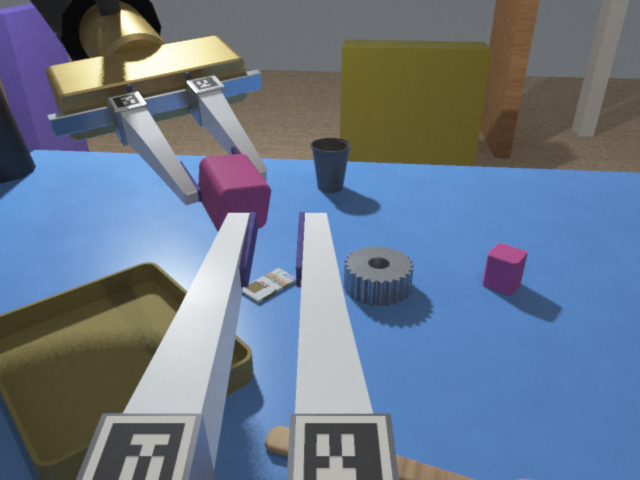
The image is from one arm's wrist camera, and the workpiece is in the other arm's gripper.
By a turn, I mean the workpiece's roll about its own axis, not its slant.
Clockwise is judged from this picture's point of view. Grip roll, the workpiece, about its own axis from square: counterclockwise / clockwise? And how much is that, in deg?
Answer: 11° clockwise
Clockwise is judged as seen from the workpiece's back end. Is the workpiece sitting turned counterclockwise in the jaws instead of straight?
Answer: yes
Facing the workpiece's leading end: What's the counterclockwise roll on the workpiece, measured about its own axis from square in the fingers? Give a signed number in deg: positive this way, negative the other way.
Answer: -11
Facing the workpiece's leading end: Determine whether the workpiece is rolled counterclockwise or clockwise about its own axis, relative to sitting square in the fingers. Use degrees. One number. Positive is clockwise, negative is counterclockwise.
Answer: 11
